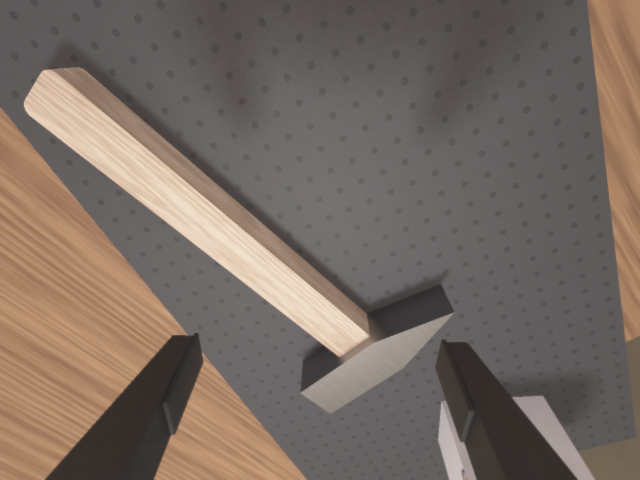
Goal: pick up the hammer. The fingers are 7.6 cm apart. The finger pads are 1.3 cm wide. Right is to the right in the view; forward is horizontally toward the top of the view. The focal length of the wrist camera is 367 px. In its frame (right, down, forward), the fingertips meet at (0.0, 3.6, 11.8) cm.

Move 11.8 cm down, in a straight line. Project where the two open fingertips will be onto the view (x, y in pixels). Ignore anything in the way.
(260, 206) and (385, 209)

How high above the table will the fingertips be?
-0.5 cm

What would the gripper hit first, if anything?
The hammer
